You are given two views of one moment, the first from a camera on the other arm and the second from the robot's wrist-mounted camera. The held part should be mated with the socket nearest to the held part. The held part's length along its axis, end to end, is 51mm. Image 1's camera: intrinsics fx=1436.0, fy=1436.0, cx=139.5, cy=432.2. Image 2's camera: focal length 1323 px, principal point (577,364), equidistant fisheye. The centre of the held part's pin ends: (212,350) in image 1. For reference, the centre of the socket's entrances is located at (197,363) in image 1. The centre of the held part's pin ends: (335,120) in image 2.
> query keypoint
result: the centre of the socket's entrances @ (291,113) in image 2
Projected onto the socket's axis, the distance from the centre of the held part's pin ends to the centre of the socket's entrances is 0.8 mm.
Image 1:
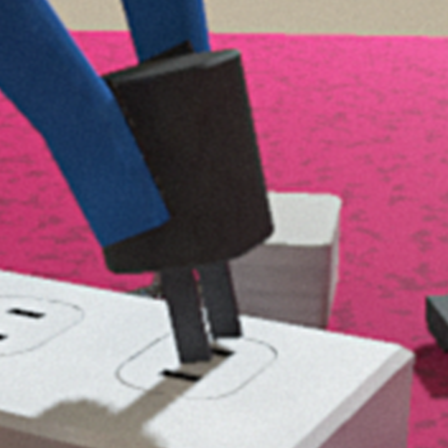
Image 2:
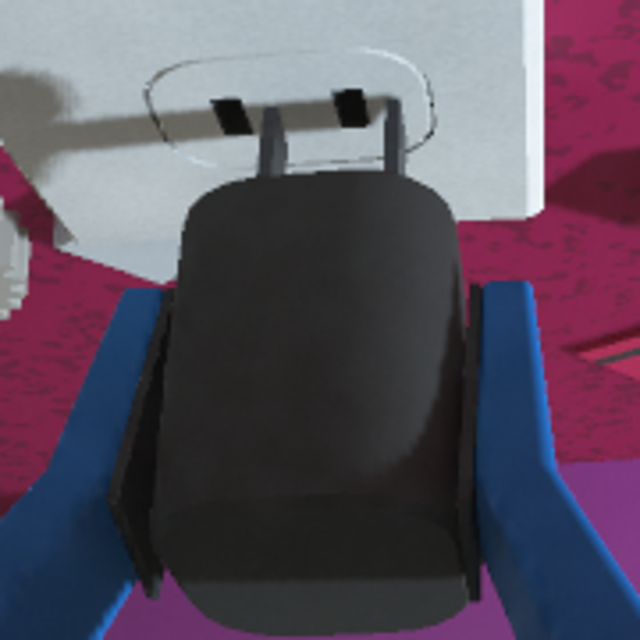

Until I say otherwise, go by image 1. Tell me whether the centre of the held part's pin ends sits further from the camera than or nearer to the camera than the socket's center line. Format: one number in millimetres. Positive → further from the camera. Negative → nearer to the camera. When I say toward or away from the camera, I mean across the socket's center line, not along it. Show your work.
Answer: Image 1: tip at (212,350), socket at (197,363)
Image 2: tip at (335,120), socket at (291,113)
Let g be the gap along the axis, d the offset away from image 1's camera, and s the offset to the right in image 1
s ≈ 2.7 mm
In image 1 it looks 2.3 mm out along the axis: 0.92 g + 0.39 d = 2.3
In image 2 it looks 4.7 mm across the axis (right is positive): 0.79 d + 0.62 s = 4.7
Solving: g = 0.9 mm, d = 3.8 mm
=> 3.8
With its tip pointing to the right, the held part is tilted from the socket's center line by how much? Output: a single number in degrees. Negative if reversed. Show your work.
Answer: Tip at (212,350)
50 mm back along its center line: (153,75)
If it were straight, that would be at (214,73)
The difference has a component of 60.8 px to the left
At about 5.93 px/mm, that's 60.8 / 5.93 = 10.3 mm
Its rear end leans asin(10.3 / 50) = 12° that way, so its tip points to the right
=> 12
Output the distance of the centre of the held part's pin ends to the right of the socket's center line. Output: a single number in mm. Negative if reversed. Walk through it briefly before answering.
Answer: Tip at (212,350), socket at (197,363)
Gap along the axis ≈ 0.8 mm
Pushed straight in, it lands at (212,355)
Its miss has a component of 14.9 px to the right
Scale that way ≈ 5.53 px/mm
Offset = 14.9 / 5.53 = 2.7 mm
=> 2.7
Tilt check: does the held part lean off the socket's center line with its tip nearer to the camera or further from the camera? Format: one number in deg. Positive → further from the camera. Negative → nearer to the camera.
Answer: -7
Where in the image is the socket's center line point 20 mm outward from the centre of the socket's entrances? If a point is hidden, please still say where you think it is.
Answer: (197,257)
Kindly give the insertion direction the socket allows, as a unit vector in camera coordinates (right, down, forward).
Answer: [0.02, 0.90, 0.44]
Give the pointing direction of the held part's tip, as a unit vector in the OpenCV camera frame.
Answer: [0.22, 0.92, 0.31]
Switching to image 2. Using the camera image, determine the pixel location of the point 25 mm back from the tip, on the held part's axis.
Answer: (325,318)
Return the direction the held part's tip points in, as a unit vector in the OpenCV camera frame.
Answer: [-0.07, -0.85, 0.53]
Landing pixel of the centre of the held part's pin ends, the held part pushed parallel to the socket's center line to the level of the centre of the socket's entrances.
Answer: (336,113)
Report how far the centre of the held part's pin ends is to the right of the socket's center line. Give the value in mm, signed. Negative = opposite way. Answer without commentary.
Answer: 4.7
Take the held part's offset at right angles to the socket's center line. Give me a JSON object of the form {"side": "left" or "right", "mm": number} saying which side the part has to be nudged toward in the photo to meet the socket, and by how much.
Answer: {"side": "left", "mm": 4.7}
